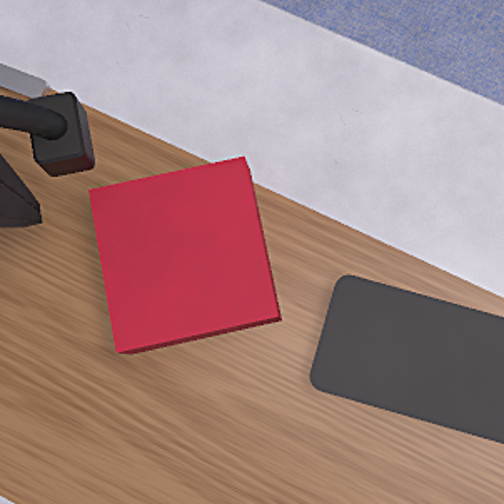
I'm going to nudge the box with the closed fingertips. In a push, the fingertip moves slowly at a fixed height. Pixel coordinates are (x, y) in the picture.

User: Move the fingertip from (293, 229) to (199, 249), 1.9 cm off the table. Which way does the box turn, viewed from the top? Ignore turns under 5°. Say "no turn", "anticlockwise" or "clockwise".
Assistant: no turn

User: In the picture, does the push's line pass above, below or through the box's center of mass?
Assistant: Through it
